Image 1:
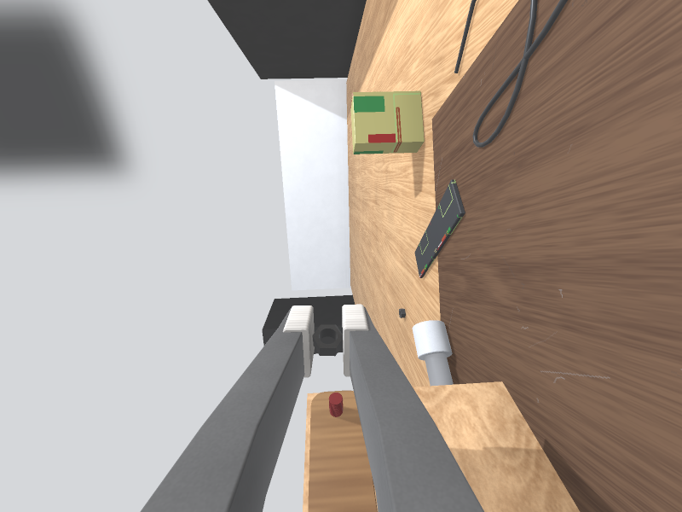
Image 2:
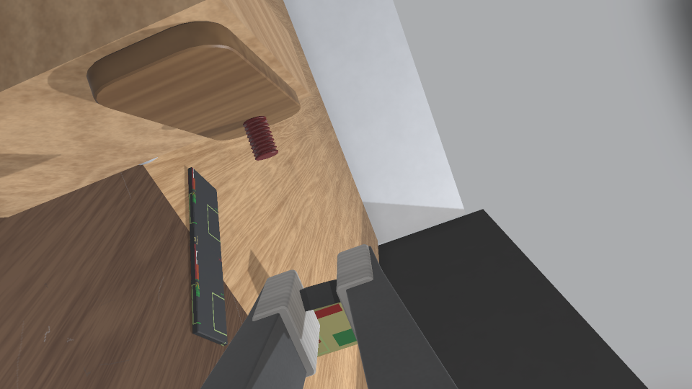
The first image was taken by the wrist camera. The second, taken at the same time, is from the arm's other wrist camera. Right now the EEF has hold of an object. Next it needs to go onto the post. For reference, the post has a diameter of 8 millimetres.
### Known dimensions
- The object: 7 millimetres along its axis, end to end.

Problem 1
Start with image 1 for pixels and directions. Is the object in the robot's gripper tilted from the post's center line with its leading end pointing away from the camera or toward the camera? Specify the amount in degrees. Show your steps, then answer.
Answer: Leading end at [327, 344]
10 mm back along its center line: [328, 331]
If it were straight, that would be at [327, 329]
The difference has a component of 2.6 px toward the camera
At about 1.58 px/mm, that's 2.6 / 1.58 = 1.6 mm
Its back end leans asin(1.6 / 10) = 9° that way, so its leading end points away from the camera
Answer: Away, 9 degrees
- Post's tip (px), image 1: [335, 398]
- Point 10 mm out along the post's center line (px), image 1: [335, 387]
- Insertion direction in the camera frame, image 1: [0.02, 0.85, 0.53]
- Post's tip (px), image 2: [267, 156]
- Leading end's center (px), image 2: [321, 283]
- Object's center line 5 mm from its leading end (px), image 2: [325, 299]
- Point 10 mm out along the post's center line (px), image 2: [277, 186]
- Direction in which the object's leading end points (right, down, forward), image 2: [-0.26, -0.94, 0.21]
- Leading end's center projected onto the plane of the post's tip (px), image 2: [275, 153]
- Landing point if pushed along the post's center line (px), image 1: [330, 398]
